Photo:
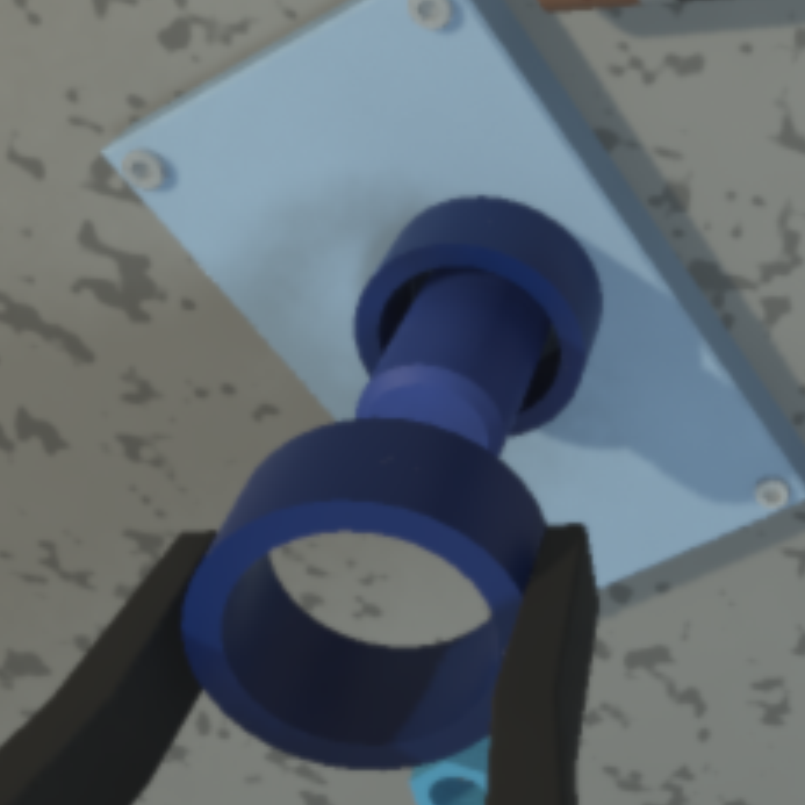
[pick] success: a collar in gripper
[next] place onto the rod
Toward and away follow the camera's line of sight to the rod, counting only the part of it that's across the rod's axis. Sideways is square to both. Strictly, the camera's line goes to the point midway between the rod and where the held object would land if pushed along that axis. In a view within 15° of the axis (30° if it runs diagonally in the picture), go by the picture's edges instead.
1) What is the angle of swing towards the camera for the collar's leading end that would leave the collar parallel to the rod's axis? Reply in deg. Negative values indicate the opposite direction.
6

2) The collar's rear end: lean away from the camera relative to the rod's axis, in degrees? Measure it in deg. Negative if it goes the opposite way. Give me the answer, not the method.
-6

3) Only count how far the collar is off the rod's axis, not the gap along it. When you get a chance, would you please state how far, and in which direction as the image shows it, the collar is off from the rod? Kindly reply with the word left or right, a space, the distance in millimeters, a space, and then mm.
right 2.6 mm

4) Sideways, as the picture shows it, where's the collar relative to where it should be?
Too far right

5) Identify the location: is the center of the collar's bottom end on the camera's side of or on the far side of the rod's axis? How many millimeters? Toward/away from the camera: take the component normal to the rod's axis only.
Camera's side, 12.6 mm

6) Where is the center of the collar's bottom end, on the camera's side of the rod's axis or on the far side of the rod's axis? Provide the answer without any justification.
Camera's side
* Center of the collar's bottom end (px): (395, 549)
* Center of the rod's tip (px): (427, 435)
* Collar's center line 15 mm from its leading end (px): (367, 626)
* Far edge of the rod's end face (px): (407, 477)
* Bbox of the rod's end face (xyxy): [365, 384, 488, 483]
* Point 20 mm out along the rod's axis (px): (386, 518)
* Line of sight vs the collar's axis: 36°
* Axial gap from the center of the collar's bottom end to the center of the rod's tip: 39.0 mm
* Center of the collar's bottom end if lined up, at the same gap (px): (341, 611)
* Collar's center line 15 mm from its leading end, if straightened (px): (356, 634)
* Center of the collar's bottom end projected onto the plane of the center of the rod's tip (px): (474, 378)
